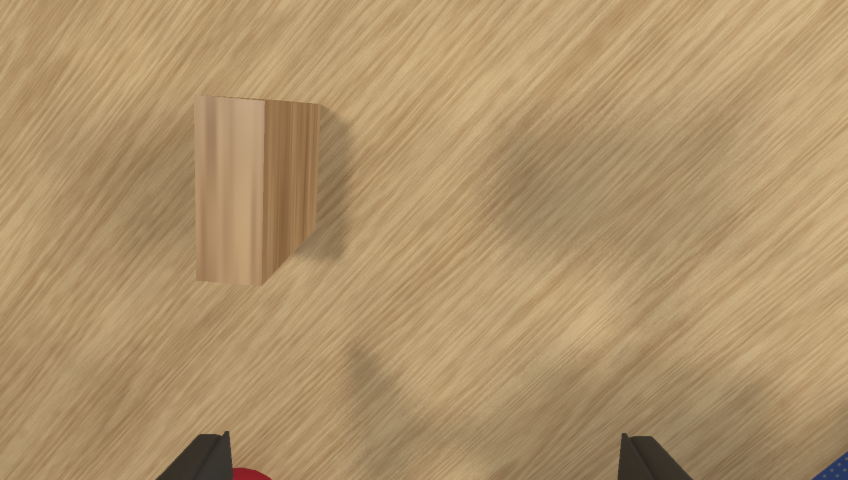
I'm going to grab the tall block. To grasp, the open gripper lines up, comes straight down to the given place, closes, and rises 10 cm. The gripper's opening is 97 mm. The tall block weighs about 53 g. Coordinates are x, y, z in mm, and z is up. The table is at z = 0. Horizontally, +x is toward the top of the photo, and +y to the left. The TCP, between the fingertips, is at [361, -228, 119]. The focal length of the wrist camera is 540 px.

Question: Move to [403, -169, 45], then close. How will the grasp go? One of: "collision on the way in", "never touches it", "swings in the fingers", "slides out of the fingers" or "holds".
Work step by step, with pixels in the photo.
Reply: Open fingertips: [131, 225] and [396, 226]
Their height above the table: 45 mm
Way in: clear.
The fingers overlap it by 38 mm from their tips.
Width at the pads: 20 mm
Once gripped, the pads press on it head-on.
Weight: about 53 g
Center of mass: [269, 177], 17 mm horizontally from the middle of where it's gripped
The pads can hold that.
Answer: holds

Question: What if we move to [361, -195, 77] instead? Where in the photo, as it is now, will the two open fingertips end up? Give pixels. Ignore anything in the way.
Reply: [177, 375] and [475, 376]

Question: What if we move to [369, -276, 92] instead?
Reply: [423, 375] and [753, 377]
